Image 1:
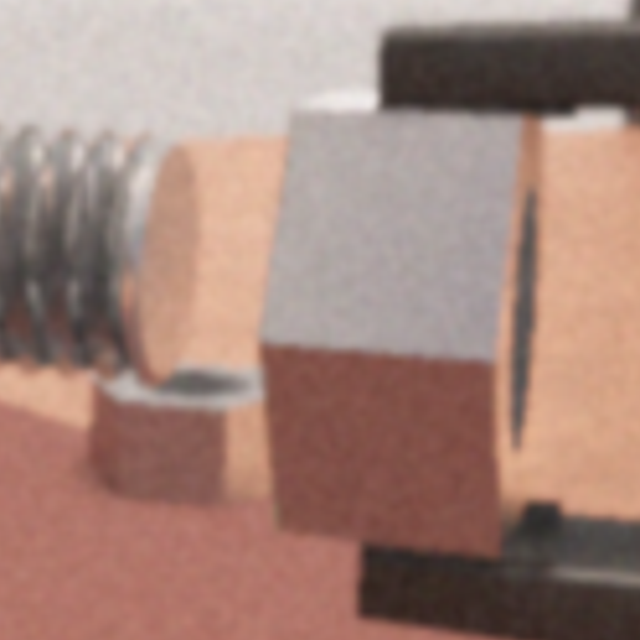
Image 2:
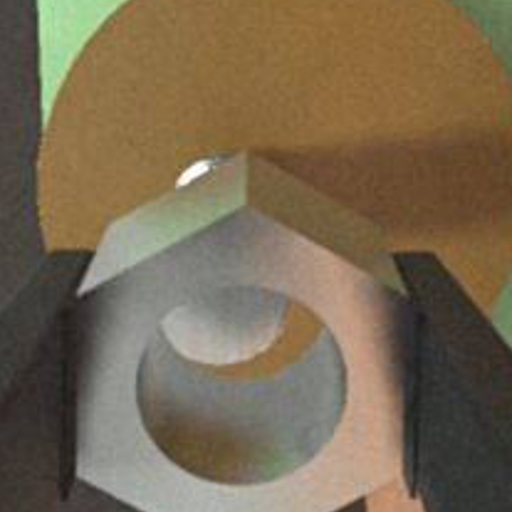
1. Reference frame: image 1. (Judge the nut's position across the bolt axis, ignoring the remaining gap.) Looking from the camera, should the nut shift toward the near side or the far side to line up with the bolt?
Near side

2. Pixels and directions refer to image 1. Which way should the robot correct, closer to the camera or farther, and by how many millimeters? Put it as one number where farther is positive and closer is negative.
-7.2 mm

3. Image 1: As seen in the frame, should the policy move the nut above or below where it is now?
Above
